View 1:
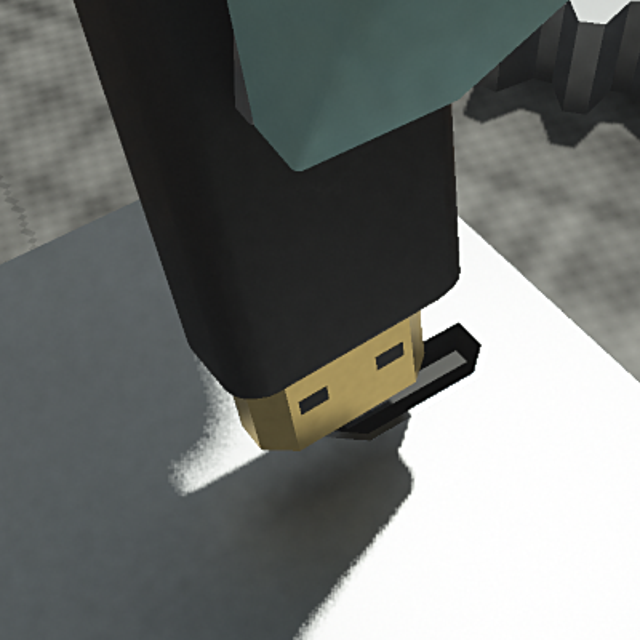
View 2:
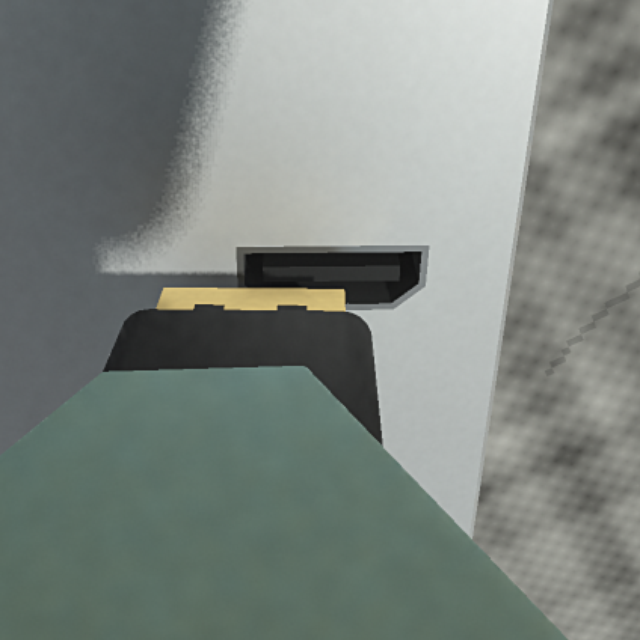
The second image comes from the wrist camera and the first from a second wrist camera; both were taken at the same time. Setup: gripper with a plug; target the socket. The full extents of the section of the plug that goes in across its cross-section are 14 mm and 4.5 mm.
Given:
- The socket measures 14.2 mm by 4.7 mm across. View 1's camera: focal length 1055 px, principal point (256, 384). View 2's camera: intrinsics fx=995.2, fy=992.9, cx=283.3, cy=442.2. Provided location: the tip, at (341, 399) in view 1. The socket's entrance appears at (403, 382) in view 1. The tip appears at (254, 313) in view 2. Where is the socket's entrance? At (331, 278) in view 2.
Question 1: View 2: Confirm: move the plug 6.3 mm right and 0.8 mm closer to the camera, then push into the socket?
No. Swing the plug's tail end 2 degrees right and 7 degrees farther from the camera, pivoting on its tip. Then make that move, and slide it straight in.
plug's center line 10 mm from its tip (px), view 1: (322, 299)
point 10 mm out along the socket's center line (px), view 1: (407, 295)
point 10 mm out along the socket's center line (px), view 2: (338, 344)
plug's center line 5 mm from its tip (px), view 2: (250, 340)
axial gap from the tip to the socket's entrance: 3.9 mm
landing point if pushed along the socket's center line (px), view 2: (255, 289)
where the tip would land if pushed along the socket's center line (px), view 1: (342, 429)
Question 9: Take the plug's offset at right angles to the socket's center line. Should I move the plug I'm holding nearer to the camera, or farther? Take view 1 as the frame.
I should move it farther.
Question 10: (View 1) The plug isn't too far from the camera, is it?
No, it isn't.
